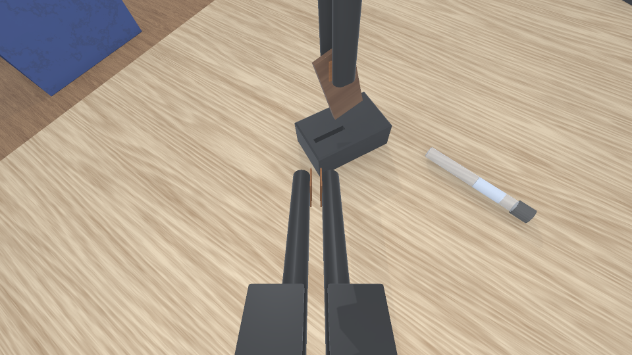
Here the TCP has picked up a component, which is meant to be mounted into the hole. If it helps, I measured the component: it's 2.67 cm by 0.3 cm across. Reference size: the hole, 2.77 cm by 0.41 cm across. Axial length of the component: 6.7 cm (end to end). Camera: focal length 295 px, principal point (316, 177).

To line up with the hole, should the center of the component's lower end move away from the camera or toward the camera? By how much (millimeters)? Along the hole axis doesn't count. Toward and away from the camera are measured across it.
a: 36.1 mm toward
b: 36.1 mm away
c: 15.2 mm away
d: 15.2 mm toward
d

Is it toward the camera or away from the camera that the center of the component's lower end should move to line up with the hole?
toward

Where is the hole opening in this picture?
(329, 134)

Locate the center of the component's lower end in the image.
(347, 109)

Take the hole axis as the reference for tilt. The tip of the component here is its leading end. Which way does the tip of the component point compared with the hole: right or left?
Right

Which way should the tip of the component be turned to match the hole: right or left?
Left

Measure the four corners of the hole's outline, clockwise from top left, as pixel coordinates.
(313, 139), (342, 125), (345, 129), (315, 143)

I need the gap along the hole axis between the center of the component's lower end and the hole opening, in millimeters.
13.5 mm

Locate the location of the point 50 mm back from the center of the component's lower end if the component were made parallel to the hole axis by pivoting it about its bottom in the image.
(351, 58)

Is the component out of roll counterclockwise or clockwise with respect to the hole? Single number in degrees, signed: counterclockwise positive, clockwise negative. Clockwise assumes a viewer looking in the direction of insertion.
3.1

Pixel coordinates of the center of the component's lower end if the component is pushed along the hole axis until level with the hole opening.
(347, 119)

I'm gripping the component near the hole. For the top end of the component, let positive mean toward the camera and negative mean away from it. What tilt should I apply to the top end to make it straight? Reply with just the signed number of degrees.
-9.7

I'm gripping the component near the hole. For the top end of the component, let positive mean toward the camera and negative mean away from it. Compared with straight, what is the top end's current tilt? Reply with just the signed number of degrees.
9.7

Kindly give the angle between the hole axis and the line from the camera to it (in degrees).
35.4°

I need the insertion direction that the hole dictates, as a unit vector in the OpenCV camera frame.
[0.05, 0.45, 0.89]

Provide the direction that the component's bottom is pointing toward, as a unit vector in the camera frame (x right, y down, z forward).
[0.24, 0.30, 0.92]

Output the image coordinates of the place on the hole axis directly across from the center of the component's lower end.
(329, 124)

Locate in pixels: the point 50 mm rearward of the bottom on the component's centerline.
(336, 69)

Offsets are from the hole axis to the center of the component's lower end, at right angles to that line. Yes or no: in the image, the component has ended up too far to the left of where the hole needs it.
No

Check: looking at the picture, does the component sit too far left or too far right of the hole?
Too far right

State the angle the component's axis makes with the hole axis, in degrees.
14.5°

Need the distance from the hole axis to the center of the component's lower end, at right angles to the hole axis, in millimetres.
20.9 mm
